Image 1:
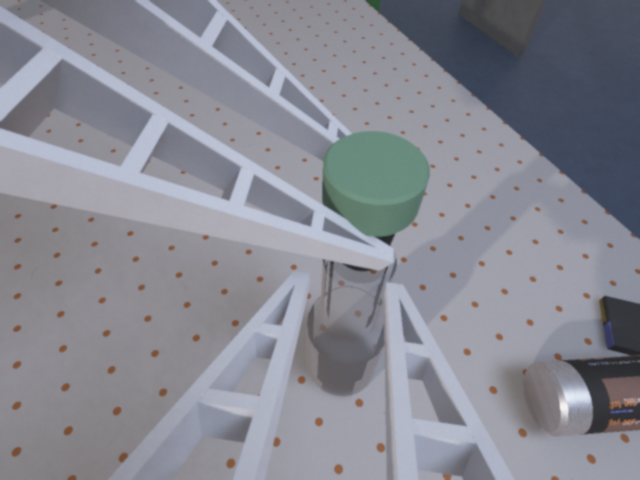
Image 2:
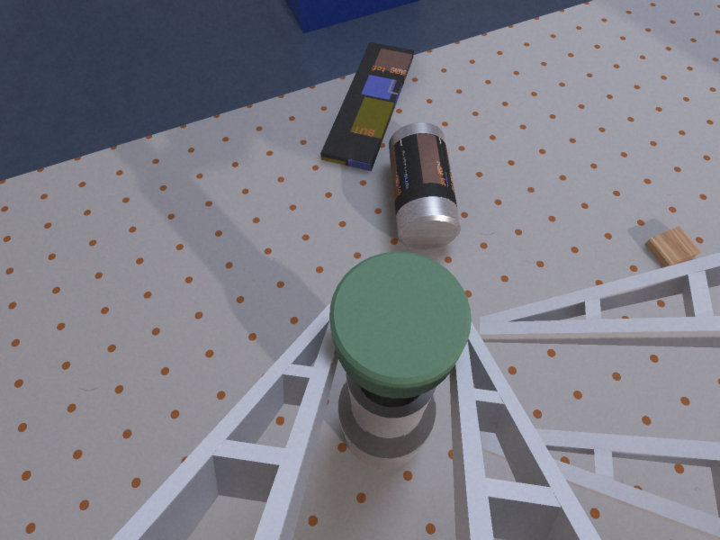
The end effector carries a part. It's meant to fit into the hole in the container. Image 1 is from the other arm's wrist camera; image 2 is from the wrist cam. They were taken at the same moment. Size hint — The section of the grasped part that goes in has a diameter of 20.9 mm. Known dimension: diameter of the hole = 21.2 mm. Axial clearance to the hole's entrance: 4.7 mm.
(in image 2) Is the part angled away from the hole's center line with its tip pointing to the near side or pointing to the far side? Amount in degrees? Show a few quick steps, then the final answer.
Tip at (392, 366)
30 mm back along its center line: (397, 330)
If it were straight, that would be at (397, 329)
The difference has a component of 0.2 px to the near side
At about 4.19 px/mm, that's 0.2 / 4.19 = 0.0 mm
Its upper end leans asin(0.0 / 30) = 0° that way
=> 0°
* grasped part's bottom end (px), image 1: (361, 250)
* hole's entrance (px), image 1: (359, 258)
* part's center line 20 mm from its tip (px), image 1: (367, 213)
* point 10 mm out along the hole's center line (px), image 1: (362, 241)
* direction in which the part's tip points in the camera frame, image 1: [-0.02, 0.61, 0.80]
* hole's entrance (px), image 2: (392, 370)
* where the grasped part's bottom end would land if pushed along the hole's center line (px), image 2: (392, 370)
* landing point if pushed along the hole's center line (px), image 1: (359, 258)
